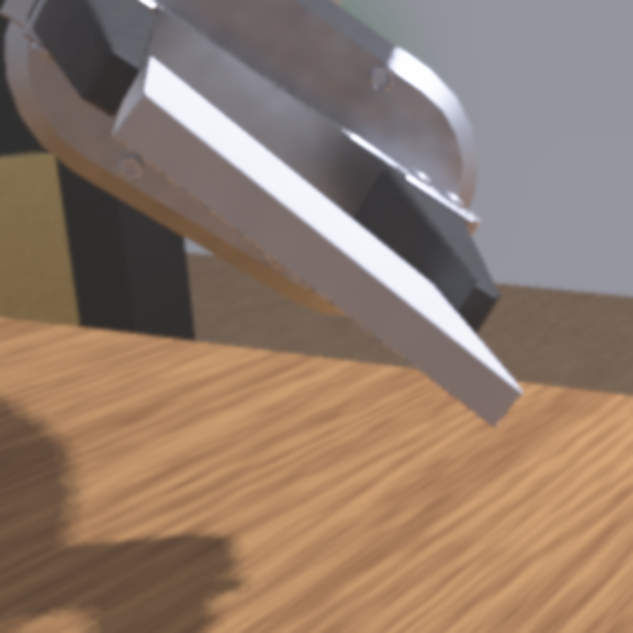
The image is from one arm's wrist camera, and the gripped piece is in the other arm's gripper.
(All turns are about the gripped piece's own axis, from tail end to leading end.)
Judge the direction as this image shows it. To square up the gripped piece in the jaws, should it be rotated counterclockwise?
Yes
